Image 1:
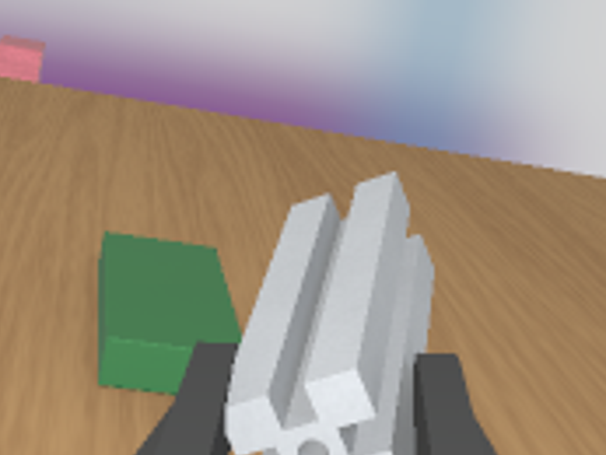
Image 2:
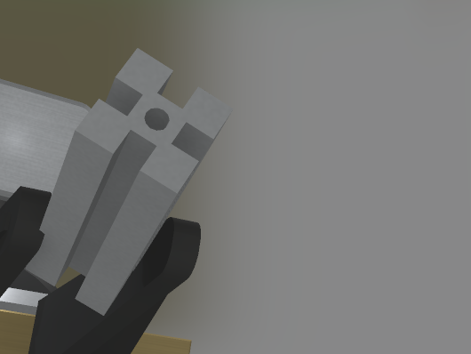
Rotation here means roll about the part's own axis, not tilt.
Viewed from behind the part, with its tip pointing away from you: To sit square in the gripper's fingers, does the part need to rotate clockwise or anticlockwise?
Clockwise
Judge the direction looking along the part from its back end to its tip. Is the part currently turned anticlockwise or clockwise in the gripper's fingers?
Anticlockwise
